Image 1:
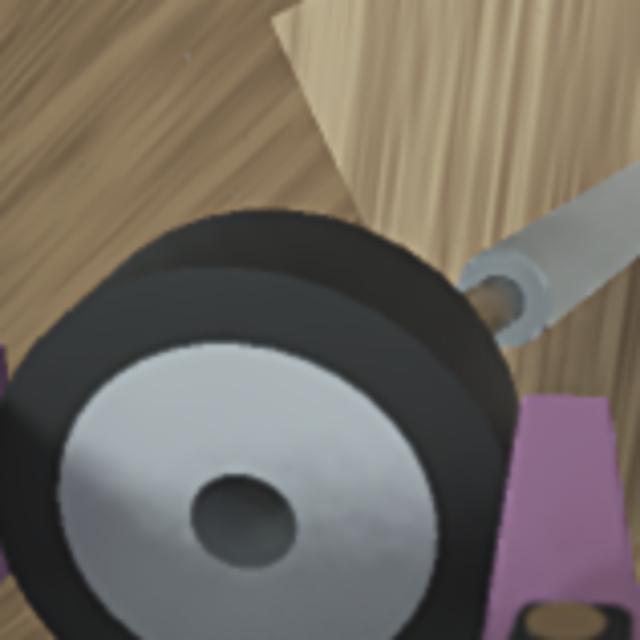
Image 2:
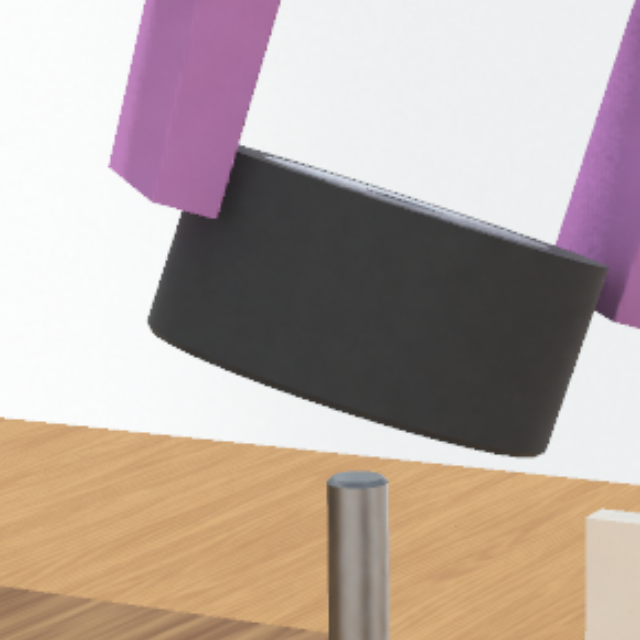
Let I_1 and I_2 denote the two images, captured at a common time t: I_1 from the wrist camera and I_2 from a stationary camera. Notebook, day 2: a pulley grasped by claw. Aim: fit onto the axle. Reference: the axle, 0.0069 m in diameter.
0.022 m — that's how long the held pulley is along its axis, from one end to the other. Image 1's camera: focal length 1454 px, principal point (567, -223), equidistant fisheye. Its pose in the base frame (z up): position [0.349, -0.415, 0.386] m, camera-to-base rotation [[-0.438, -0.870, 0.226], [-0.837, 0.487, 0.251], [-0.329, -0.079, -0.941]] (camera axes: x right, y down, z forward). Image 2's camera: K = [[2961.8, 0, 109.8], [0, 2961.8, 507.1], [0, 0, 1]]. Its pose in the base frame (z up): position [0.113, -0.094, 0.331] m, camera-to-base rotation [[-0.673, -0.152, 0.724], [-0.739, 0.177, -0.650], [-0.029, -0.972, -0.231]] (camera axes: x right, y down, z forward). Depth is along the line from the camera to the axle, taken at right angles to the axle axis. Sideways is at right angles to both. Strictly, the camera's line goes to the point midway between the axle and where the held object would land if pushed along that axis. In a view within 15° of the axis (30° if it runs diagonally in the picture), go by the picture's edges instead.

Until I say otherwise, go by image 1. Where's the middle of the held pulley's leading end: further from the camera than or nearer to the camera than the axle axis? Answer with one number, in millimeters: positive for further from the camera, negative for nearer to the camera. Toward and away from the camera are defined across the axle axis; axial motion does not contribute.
1.6
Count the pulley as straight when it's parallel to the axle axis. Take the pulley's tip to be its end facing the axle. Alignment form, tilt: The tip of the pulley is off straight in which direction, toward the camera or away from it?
The tip is off straight by 15° away from the camera.
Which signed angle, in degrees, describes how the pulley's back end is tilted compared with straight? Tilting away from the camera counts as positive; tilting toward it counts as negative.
-15°
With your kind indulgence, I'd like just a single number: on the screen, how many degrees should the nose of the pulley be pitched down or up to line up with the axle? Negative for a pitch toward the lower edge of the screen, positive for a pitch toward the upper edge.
-13°
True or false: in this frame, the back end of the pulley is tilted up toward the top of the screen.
False
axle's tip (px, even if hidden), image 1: (349, 398)
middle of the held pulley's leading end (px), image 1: (287, 429)
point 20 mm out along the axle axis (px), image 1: (249, 461)
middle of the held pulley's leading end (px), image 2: (343, 390)
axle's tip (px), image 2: (357, 476)
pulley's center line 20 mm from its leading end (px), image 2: (401, 217)
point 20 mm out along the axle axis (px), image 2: (355, 299)
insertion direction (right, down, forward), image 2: [0.03, 0.97, 0.23]
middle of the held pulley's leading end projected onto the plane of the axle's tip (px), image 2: (344, 478)
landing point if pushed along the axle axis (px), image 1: (335, 400)
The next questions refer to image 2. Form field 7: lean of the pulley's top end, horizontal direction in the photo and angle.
Right, 19°
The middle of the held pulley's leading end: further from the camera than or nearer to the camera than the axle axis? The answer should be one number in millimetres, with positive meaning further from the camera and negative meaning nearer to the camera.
-1.0
